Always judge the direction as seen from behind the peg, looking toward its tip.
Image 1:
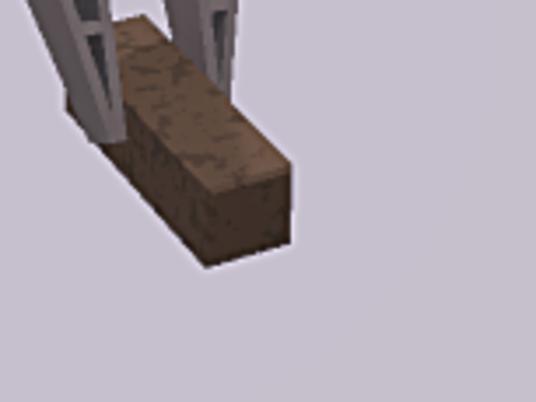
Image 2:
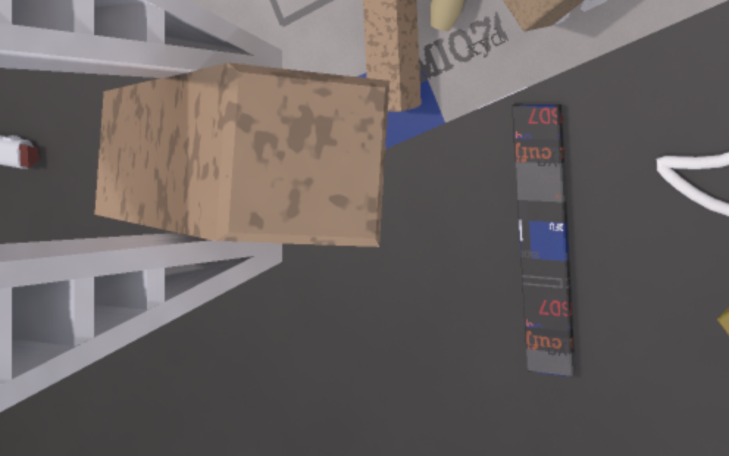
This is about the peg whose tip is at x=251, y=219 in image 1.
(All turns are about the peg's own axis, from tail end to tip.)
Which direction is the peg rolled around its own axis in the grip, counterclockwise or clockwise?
Clockwise
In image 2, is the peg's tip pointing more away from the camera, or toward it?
Away
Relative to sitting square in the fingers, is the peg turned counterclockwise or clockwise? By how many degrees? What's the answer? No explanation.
4° clockwise
